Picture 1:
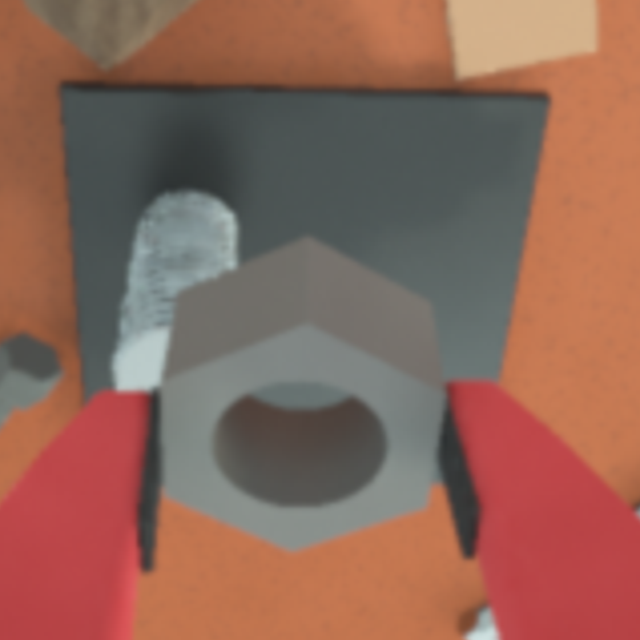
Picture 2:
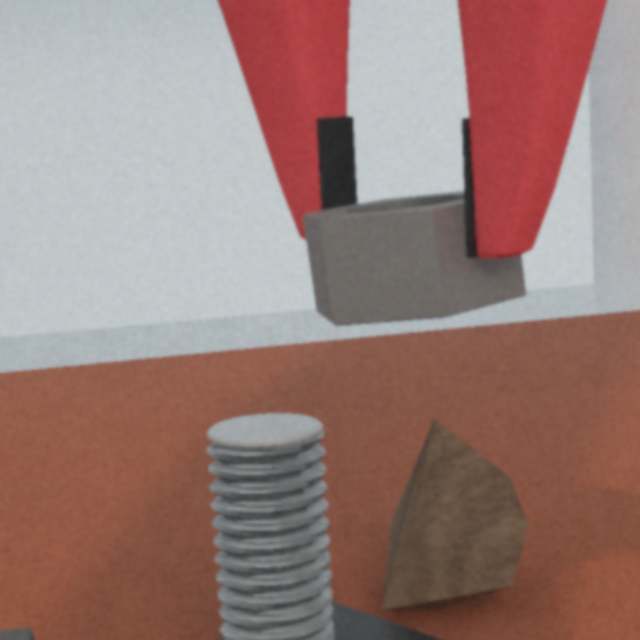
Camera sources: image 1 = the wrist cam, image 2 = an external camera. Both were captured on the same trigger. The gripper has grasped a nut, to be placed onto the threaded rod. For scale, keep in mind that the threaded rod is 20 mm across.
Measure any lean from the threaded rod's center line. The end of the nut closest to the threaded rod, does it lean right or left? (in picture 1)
It leans right.
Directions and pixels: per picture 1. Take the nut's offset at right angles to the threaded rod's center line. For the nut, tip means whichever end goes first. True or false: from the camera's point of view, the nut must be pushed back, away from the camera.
True
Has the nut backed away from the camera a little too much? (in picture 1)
No
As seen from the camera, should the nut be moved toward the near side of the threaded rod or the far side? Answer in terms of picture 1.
far
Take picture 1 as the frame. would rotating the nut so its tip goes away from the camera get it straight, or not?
yes
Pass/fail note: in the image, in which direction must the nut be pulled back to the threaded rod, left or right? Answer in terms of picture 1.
Left
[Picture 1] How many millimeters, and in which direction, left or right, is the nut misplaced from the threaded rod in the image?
17.9 mm, right
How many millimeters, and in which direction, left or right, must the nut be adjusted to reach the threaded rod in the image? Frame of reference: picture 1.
17.9 mm, left
